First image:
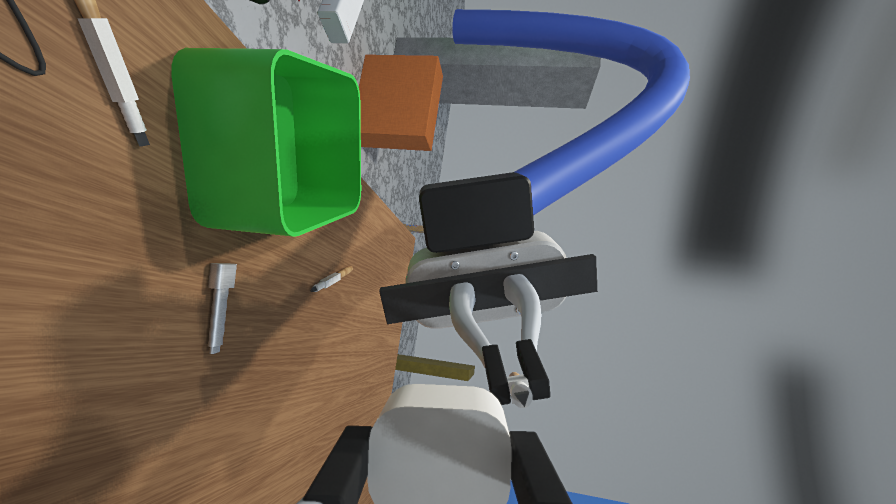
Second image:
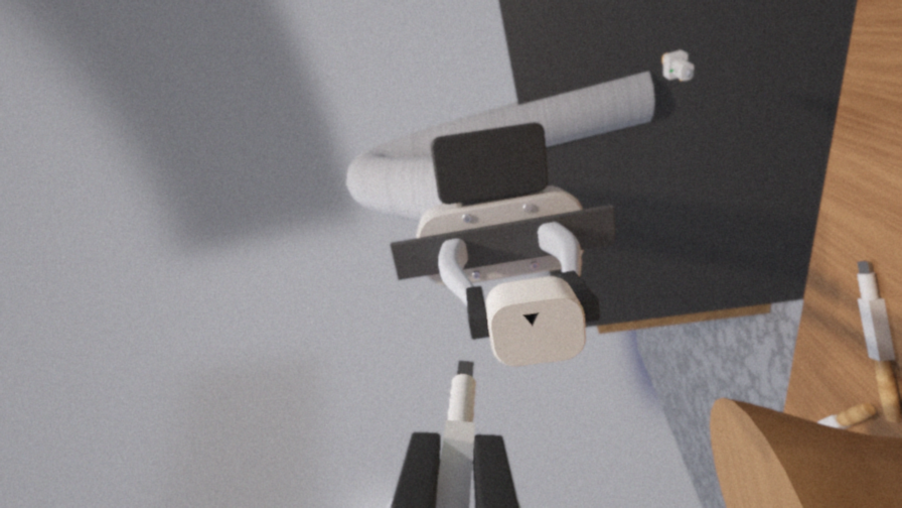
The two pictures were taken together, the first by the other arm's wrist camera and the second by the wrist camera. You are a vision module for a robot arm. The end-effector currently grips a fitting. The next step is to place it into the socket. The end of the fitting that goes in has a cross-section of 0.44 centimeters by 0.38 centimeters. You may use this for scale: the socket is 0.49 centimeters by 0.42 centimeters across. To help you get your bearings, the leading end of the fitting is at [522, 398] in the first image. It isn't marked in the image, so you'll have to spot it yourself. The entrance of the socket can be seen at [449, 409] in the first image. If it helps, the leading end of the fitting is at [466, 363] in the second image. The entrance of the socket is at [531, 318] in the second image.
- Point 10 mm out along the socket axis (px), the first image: [450, 396]
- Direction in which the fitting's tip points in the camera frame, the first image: [-0.13, -0.25, -0.96]
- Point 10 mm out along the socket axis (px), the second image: [536, 333]
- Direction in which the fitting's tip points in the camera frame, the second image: [0.11, -0.53, 0.84]
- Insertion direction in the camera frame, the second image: [0.05, -0.32, 0.95]
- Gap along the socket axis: 17.3 mm
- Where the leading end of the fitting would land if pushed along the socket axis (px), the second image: [466, 332]
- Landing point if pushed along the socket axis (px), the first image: [533, 423]
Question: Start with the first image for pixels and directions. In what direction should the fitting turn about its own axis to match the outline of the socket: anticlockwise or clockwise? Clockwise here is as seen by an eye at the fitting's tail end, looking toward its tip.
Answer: Anticlockwise
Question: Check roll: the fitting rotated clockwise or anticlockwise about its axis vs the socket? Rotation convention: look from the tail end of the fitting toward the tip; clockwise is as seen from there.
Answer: Clockwise
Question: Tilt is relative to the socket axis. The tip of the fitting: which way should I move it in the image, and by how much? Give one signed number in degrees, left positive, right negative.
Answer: -3°
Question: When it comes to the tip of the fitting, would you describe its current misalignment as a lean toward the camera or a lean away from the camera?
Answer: Toward
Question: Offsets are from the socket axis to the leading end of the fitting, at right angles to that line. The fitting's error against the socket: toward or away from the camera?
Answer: Away
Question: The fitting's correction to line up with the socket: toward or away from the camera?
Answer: Toward
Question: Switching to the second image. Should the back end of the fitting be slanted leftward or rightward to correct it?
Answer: It should be slanted rightward.
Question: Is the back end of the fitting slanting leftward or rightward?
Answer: It slants leftward.
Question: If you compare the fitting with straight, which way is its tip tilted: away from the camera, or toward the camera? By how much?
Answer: Toward the camera, 13 degrees
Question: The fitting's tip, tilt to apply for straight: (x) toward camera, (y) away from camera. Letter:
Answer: y
